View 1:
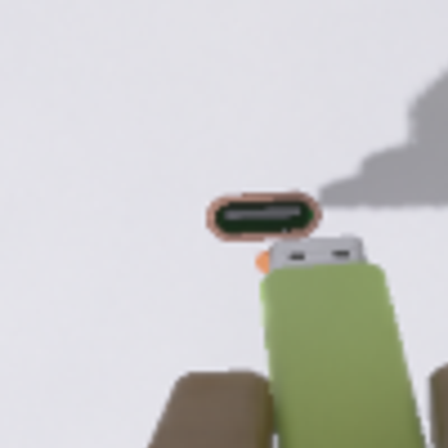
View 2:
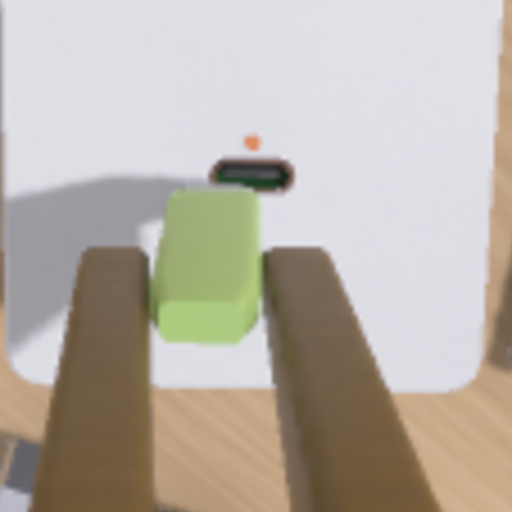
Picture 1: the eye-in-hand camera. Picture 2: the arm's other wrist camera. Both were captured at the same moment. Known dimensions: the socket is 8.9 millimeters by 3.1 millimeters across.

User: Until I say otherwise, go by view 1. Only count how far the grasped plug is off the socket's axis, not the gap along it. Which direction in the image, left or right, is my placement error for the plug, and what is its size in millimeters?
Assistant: Right, 4.4 mm
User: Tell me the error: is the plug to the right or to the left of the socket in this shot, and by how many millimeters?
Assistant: To the right, 4.4 millimeters
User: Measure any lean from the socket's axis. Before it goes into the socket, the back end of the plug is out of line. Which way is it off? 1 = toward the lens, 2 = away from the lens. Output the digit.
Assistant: 2
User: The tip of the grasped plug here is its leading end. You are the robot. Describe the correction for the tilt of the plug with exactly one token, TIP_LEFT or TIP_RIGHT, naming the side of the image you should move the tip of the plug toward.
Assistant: TIP_RIGHT
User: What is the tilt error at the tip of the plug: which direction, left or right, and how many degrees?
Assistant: Left, 2.5°
